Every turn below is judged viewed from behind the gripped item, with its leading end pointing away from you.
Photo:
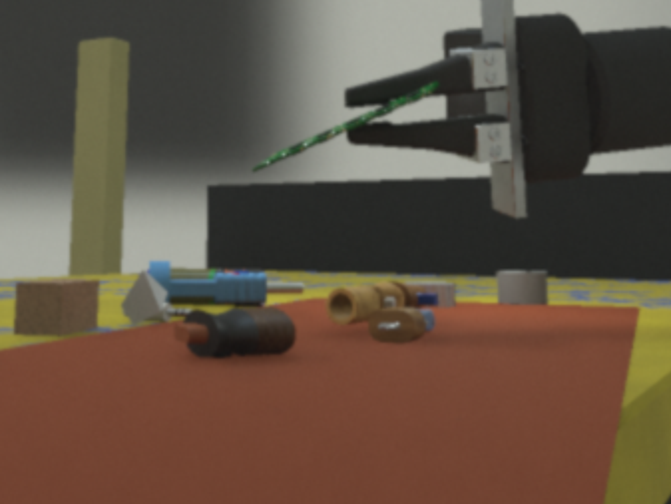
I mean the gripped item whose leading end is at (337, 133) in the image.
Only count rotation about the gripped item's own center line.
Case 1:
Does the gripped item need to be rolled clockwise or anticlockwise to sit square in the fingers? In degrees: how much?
22 degrees anticlockwise
